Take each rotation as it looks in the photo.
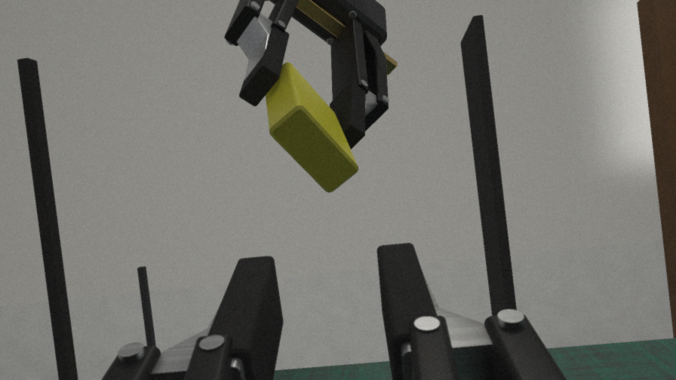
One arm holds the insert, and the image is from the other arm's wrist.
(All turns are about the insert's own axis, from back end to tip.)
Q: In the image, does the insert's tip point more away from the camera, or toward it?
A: Toward

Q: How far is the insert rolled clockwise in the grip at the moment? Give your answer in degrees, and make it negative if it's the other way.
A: 14

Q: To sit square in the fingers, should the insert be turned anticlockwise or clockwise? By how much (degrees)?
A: Anticlockwise, 14 degrees
